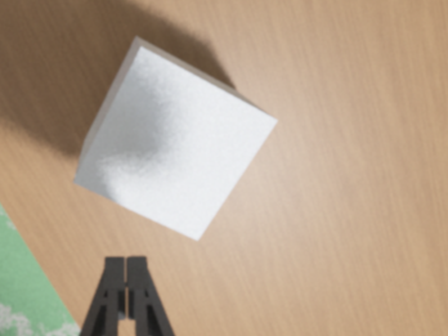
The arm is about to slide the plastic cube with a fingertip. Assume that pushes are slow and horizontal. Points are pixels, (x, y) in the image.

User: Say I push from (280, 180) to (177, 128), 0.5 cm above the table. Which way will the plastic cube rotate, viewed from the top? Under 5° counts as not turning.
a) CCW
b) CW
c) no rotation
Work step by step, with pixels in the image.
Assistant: In the image, it goes mostly left.
The center of mass is at (165, 132). Projected to the push's height, it's at (160, 119).
The push's line passes through the center of mass.
Pushing left, through the center of mass, slides it with almost no turn.
Answer: c
